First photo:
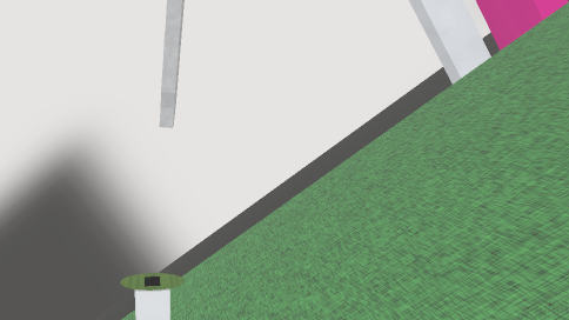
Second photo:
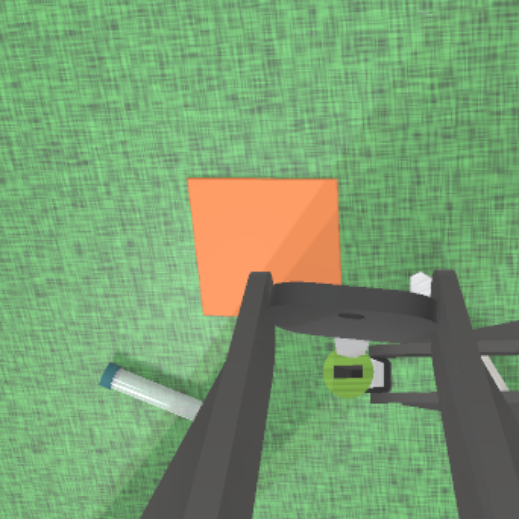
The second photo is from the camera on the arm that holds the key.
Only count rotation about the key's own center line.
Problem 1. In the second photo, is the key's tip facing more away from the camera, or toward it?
Away
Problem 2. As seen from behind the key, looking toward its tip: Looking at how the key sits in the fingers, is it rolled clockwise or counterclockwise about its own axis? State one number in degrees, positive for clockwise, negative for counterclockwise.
6
